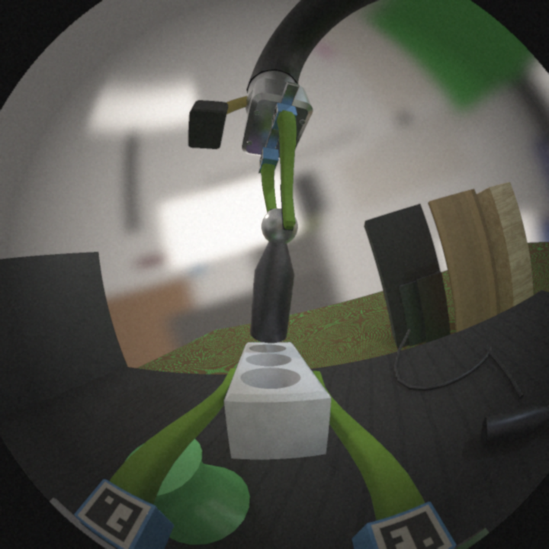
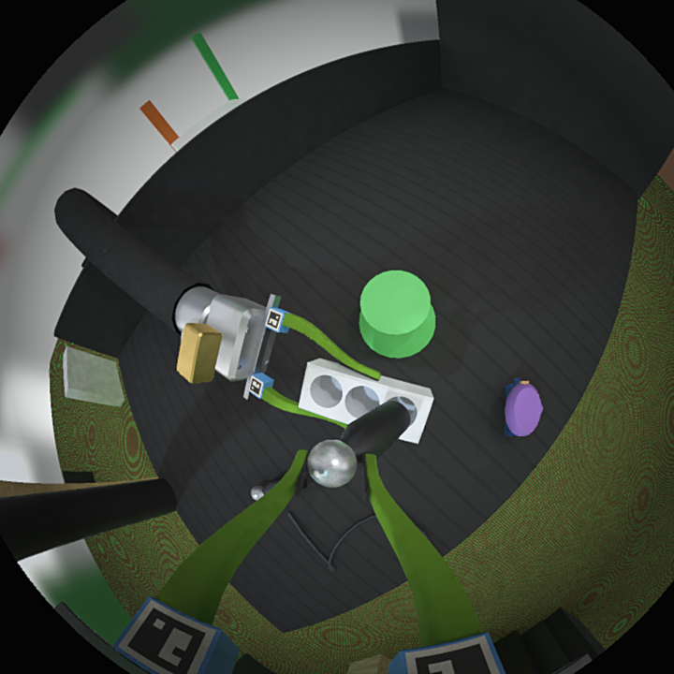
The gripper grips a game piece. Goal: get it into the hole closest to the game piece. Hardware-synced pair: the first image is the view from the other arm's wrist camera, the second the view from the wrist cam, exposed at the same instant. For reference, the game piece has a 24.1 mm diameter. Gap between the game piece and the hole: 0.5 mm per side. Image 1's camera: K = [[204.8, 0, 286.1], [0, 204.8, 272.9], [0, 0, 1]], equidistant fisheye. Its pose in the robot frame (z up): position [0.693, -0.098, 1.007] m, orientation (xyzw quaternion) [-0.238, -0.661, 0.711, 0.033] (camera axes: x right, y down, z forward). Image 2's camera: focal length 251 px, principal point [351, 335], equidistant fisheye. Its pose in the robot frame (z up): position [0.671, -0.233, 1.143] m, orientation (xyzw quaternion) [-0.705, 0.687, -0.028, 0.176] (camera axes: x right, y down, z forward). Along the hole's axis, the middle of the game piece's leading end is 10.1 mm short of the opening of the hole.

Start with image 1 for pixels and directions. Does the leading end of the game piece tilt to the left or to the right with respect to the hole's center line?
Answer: Left
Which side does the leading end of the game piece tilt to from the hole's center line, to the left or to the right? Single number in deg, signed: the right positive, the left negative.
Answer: -5
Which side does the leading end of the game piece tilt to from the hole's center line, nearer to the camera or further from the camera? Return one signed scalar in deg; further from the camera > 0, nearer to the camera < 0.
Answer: 19
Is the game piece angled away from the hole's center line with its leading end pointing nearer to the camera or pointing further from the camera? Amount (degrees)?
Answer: 19° further
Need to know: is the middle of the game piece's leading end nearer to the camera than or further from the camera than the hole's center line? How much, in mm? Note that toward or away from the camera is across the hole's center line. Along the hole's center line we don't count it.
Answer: 3.4 mm nearer
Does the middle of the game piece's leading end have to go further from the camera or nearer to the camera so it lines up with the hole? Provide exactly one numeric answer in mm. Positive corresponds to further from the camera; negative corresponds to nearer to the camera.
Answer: 3.4
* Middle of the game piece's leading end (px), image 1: [268, 334]
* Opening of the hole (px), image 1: [267, 348]
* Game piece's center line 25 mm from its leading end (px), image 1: [271, 298]
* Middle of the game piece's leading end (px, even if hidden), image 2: [393, 417]
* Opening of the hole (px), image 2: [399, 413]
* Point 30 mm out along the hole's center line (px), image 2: [397, 430]
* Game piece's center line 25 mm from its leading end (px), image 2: [376, 430]
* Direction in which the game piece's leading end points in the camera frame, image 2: [0.52, -0.02, 0.85]
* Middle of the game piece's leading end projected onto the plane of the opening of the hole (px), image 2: [394, 412]
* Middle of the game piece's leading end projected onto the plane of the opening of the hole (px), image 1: [268, 349]
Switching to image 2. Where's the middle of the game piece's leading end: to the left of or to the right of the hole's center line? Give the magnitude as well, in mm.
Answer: 3.5 mm left
